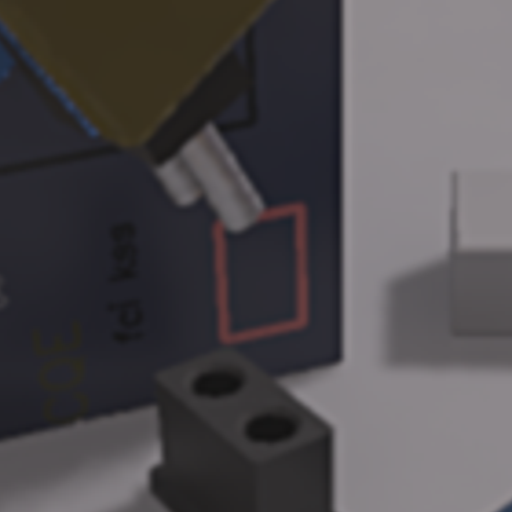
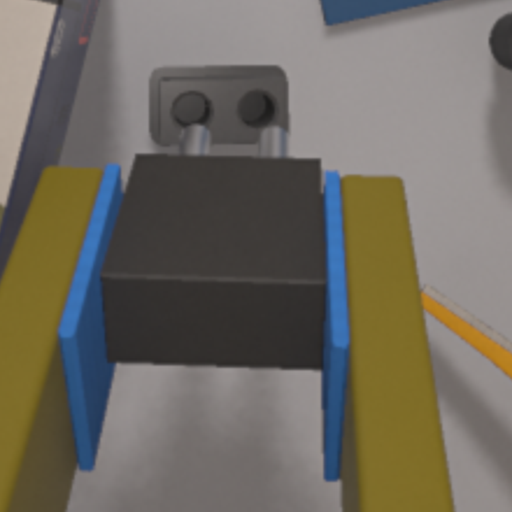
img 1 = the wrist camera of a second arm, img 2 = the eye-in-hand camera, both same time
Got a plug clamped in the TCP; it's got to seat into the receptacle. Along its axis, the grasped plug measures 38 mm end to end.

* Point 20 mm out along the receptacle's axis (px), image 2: (235, 122)

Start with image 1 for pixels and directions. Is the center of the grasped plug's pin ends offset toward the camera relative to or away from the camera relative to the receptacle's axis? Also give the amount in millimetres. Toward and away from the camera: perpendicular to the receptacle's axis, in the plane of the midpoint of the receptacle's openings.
0.3 mm toward
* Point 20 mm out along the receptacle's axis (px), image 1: (235, 255)

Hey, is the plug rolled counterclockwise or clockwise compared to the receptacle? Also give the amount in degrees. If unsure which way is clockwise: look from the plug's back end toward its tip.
0.0°
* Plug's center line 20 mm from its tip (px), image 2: (225, 221)
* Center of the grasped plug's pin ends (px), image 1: (216, 203)
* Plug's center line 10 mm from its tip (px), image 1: (170, 134)

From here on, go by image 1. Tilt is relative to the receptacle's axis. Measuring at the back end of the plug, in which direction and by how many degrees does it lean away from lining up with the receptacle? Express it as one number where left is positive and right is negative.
+26.6°
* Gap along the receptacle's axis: 26.9 mm
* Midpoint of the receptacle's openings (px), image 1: (242, 401)
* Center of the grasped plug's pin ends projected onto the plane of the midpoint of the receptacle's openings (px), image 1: (227, 403)

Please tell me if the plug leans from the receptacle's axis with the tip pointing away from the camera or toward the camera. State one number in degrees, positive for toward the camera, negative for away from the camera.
-6.2

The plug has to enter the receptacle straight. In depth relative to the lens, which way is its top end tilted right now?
Toward the lens
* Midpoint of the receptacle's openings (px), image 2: (225, 111)
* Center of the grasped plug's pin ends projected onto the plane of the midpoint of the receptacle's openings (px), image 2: (221, 121)
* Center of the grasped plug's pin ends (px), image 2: (235, 138)
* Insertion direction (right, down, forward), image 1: [0.06, 0.78, 0.62]

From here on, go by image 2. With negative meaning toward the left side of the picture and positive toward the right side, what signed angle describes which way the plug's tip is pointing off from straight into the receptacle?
+8.4°

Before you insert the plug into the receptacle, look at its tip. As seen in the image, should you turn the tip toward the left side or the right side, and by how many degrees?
The left side, 8.4 degrees
